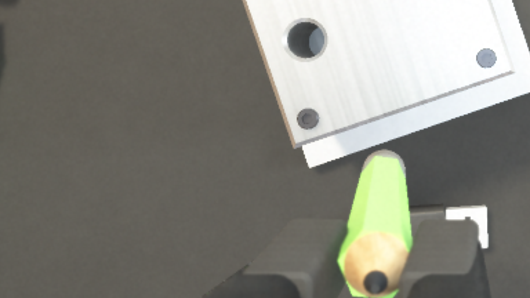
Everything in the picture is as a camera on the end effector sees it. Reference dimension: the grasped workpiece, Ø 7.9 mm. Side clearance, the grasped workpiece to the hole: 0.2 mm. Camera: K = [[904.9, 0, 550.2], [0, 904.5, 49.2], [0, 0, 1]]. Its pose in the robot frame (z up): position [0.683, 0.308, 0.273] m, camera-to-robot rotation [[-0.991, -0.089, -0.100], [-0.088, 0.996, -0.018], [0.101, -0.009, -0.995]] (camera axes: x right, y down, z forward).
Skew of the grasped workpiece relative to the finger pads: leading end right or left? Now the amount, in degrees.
left, 7°

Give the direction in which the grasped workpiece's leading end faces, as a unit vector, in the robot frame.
[0.07, 0.00, -1.00]

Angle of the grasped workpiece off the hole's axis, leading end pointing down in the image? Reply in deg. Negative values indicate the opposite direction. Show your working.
Leading end at (383, 170)
50 mm back along its center line: (380, 216)
If it were straight, that would be at (353, 216)
The difference has a component of 1.0 px down in the image
At about 7.42 px/mm, that's 1.0 / 7.42 = 0.1 mm
Its back end leans asin(0.1 / 50) = 0° that way
Answer: 0

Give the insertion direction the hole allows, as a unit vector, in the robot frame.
[0.00, 0.00, -1.00]

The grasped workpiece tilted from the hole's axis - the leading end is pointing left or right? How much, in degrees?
left, 4°

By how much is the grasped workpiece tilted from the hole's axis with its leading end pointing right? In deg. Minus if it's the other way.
-4

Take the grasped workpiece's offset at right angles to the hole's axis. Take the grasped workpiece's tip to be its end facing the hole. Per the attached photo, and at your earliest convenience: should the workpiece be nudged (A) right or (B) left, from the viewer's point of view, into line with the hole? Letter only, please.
B

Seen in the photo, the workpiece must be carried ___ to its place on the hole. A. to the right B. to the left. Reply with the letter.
B

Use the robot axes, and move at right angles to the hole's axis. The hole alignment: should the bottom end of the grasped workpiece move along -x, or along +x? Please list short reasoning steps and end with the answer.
Move right ≈ -20.6 mm, along [-1.00, -0.09, 0.00]
Move down in the image ≈ -25.4 mm, along [-0.09, 1.00, 0.00]
x: -20.6 × -1.0 + -25.4 × -0.09 = 22.9 mm
Answer: +x

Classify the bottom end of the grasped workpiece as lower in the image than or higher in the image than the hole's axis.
lower

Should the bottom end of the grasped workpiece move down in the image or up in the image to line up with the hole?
up

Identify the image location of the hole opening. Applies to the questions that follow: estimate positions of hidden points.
(305, 39)

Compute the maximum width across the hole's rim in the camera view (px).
38 px

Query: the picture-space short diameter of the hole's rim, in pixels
36 px

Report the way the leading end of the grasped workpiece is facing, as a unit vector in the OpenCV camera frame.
[-0.17, 0.01, 0.98]

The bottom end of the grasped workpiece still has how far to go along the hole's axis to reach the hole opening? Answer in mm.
Can't tell exactly from nearly end-on: probably 25 to 47 mm. A look from the side would settle it.

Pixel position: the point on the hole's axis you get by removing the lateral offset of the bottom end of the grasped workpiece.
(272, 36)

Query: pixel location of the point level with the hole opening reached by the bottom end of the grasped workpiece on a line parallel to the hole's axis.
(396, 150)
